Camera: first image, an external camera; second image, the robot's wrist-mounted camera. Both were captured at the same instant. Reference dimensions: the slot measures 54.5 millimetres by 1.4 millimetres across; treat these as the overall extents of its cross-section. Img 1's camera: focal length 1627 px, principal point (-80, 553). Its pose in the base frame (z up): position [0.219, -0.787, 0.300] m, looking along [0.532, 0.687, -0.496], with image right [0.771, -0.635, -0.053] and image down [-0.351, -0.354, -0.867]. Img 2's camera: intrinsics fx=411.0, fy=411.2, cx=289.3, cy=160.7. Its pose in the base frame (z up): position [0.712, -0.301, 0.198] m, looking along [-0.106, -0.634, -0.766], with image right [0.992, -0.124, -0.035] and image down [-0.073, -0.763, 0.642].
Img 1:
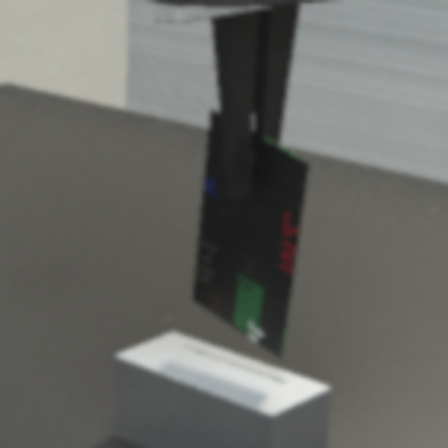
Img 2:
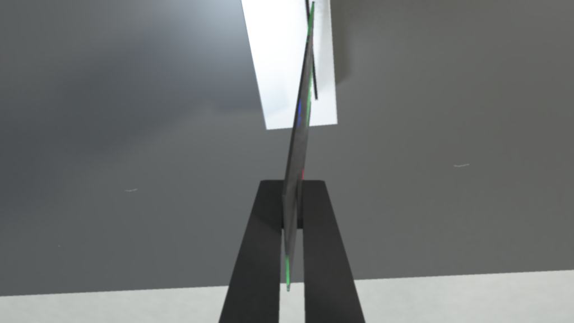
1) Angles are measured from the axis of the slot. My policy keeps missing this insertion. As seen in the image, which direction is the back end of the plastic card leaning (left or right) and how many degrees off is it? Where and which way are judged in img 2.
Left, 5 degrees

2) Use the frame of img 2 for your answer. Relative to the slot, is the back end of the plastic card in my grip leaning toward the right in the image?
No

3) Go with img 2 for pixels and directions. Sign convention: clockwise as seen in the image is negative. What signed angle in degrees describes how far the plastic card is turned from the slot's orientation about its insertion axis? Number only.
-7

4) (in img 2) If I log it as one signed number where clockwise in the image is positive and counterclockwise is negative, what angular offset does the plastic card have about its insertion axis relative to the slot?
7°

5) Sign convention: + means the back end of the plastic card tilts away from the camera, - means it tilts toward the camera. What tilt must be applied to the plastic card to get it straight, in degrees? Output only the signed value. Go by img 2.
-10

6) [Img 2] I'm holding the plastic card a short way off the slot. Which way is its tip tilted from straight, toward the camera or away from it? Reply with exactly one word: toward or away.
toward
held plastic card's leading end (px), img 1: (236, 328)
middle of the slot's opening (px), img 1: (234, 364)
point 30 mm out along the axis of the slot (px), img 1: (237, 295)
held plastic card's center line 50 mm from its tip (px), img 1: (248, 219)
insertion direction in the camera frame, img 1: [0.05, 0.87, 0.50]
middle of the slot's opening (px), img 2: (311, 46)
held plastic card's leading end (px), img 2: (311, 63)
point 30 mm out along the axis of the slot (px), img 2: (311, 80)
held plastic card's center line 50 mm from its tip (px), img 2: (299, 154)
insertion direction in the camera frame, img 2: [0.03, -0.64, 0.77]
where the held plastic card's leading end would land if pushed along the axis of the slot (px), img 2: (311, 46)
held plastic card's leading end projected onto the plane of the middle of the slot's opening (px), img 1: (234, 364)
